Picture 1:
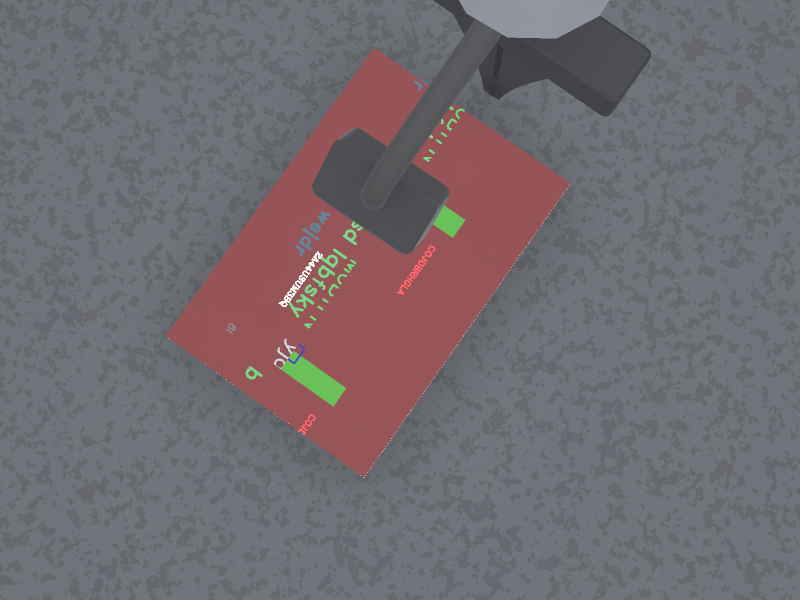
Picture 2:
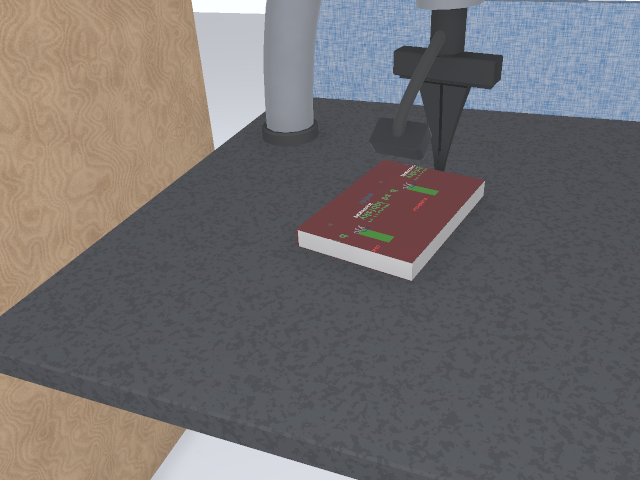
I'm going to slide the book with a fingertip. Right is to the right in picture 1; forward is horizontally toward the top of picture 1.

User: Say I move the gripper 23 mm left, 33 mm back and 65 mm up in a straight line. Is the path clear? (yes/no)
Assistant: yes
